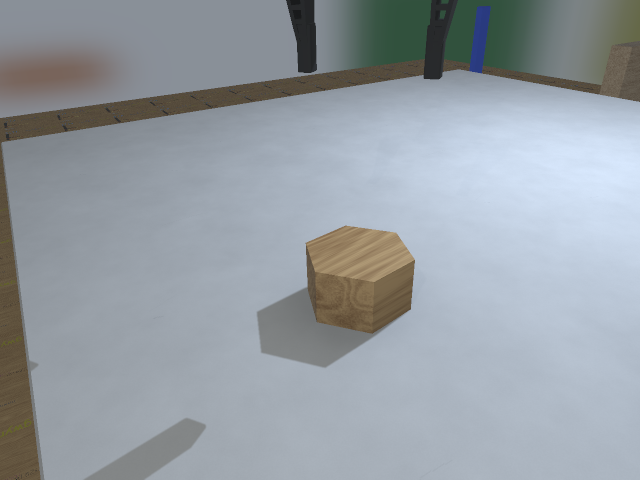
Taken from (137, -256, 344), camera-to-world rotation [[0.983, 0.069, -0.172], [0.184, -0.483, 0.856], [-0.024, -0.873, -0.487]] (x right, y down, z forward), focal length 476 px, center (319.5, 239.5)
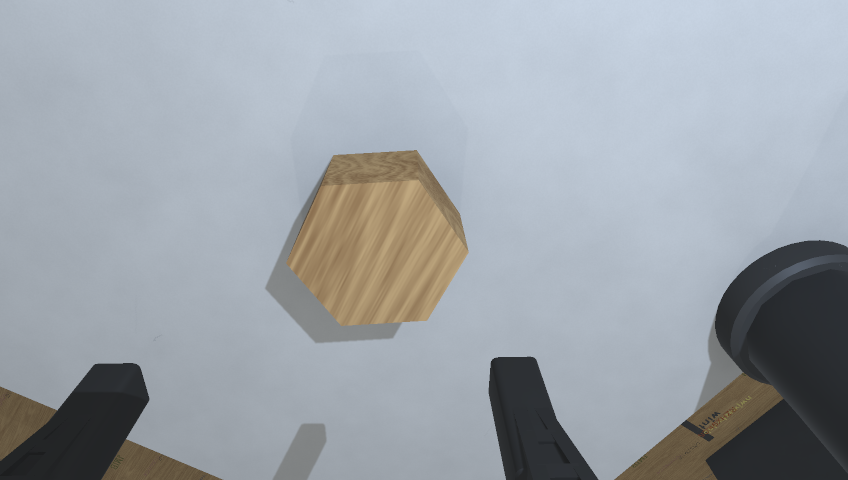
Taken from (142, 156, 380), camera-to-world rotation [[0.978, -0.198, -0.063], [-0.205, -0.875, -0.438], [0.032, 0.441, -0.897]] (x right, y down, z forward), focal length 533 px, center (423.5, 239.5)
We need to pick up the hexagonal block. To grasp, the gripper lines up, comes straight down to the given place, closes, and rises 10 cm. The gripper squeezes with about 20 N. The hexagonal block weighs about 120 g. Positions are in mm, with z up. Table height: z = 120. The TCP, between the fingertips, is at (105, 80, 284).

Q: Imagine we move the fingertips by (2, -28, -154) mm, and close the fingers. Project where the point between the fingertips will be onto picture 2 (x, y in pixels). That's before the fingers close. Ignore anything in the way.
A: (383, 216)

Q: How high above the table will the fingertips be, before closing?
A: 9 mm

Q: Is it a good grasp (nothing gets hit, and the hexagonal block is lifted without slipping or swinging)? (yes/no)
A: no
